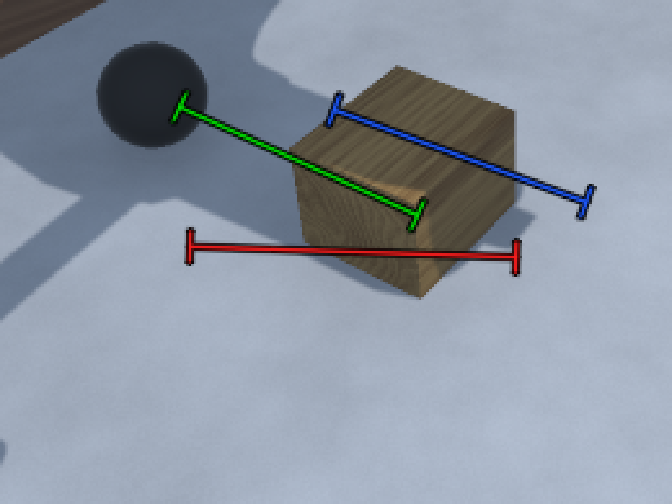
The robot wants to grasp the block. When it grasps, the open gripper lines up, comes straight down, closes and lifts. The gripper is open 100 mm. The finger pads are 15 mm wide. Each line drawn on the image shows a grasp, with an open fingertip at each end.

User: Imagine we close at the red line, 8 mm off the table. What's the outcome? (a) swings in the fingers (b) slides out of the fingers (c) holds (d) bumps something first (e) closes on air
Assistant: b
